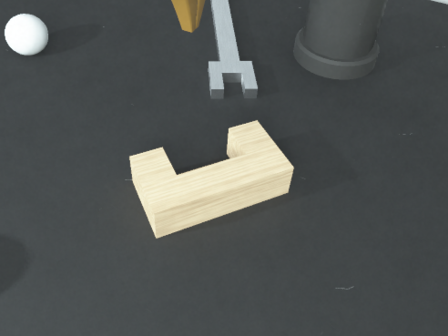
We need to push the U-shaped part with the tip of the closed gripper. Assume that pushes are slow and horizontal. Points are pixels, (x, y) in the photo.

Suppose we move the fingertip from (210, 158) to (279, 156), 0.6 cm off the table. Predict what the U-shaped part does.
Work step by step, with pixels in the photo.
In the photo, it goes mostly right.
The center of mass is at (213, 179). Projected to the push's height, it's at (212, 186).
The push's line passes above the center of mass.
Pushing right, above the center of mass, turns it clockwise.
Answer: It slides, and turns clockwise by about 35° (seen from above).
